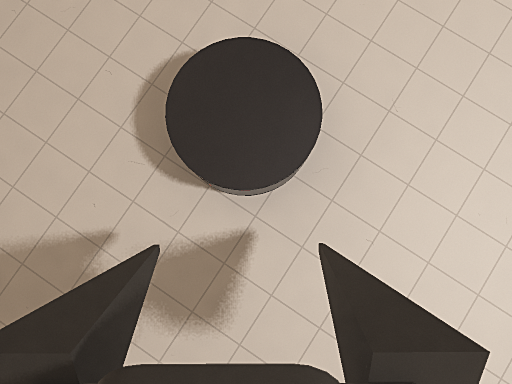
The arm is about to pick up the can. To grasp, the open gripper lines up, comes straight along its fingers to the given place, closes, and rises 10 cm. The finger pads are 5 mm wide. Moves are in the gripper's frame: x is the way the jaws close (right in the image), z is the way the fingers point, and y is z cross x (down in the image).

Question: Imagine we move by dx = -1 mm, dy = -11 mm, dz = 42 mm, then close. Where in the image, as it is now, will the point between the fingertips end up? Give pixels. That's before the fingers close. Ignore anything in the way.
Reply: [240, 191]

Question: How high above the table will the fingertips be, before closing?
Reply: 15 mm

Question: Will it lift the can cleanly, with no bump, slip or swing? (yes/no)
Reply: no

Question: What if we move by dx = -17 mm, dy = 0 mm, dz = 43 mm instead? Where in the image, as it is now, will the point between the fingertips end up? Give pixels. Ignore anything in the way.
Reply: [215, 208]

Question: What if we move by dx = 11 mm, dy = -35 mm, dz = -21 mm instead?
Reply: [263, 199]
